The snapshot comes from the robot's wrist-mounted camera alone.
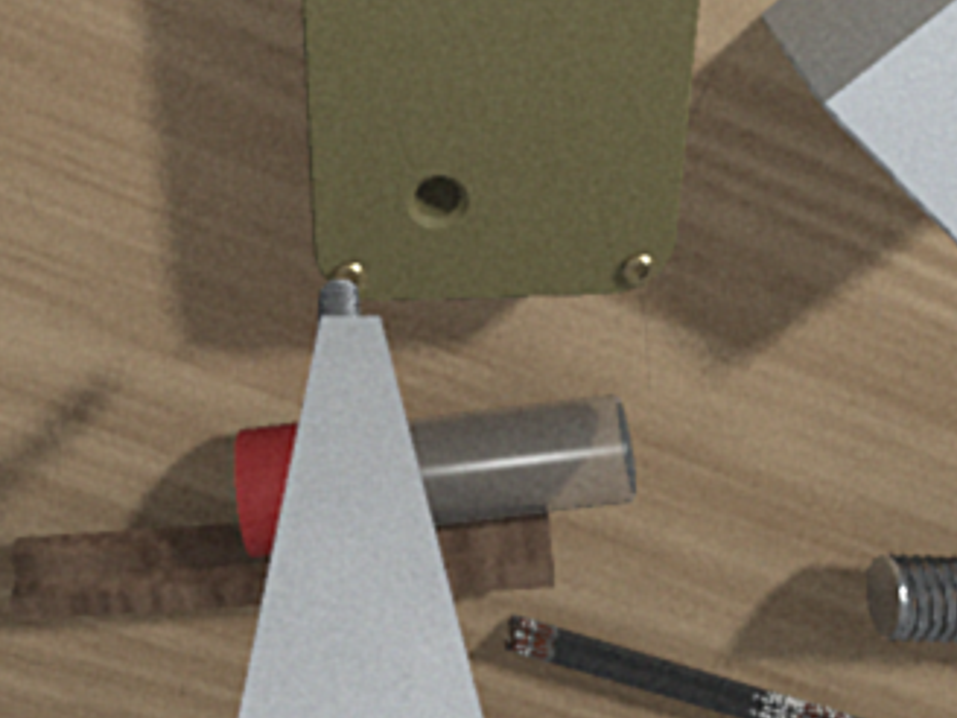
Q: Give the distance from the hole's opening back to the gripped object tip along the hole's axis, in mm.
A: 14 mm
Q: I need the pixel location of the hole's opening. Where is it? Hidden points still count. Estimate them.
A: (437, 202)
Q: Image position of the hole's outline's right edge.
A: (461, 200)
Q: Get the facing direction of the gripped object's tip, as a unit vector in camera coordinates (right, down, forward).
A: [0.00, -0.47, 0.88]
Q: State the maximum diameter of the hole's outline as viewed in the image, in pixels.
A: 47 px
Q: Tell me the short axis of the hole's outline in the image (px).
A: 40 px
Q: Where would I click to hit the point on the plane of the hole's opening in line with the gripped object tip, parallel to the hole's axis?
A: (338, 242)
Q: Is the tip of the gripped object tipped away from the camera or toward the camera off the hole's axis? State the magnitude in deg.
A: Unclear from this view: probably between 13° toward and 19° away. A closer look or another angle would help.
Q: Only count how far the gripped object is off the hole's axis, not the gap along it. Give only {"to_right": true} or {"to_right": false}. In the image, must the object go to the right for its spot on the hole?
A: {"to_right": true}
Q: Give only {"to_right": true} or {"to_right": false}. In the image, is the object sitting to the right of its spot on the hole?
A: {"to_right": false}
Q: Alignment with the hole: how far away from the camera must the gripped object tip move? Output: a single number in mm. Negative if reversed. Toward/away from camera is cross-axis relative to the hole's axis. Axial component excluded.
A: -6
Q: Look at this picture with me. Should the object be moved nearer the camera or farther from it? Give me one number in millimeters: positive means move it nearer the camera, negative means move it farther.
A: +6 mm
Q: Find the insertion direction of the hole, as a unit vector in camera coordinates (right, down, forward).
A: [0.00, -0.47, 0.88]
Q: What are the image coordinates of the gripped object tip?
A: (338, 295)
